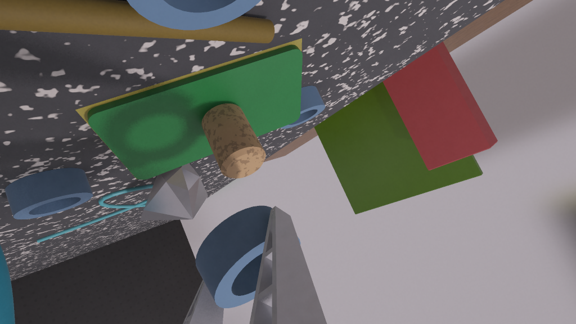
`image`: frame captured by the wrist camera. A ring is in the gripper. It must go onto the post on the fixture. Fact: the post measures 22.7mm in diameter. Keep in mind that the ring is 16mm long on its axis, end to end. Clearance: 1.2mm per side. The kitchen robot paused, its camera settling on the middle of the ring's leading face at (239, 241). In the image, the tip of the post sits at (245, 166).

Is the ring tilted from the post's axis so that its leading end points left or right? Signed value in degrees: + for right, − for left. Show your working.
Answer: Leading end at (239, 241)
10 mm back along its center line: (252, 259)
If it were straight, that would be at (248, 263)
The difference has a component of 5.1 px right
At about 2.62 px/mm, that's 5.1 / 2.62 = 1.9 mm
Its back end leans asin(1.9 / 10) = 11° that way, so its leading end points left
Answer: -11
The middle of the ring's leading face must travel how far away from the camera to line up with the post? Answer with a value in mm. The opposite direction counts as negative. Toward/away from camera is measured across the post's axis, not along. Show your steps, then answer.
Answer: Leading end at (239, 241), post at (245, 166)
Gap along the axis ≈ 32.0 mm
Pushed straight on, it lands at (214, 180)
Its miss has a component of 0.4 px farther from the camera
Scale that way ≈ 1.14 px/mm
Offset = 0.4 / 1.14 = 0.4 mm
Answer: -0.4
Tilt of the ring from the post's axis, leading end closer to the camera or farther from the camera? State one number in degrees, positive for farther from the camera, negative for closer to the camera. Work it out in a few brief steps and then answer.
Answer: Leading end at (239, 241)
10 mm back along its center line: (252, 259)
If it were straight, that would be at (248, 263)
The difference has a component of 1.2 px closer to the camera
At about 0.73 px/mm, that's 1.2 / 0.73 = 1.6 mm
Its back end leans asin(1.6 / 10) = 9° that way, so its leading end points farther from the camera
Answer: +9
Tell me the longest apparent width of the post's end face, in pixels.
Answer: 40
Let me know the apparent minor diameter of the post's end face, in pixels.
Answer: 21
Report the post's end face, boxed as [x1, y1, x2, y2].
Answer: [226, 152, 263, 178]
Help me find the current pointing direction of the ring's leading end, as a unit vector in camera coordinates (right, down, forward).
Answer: [-0.59, -0.56, 0.58]
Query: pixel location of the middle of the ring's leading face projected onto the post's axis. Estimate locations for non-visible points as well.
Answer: (273, 224)
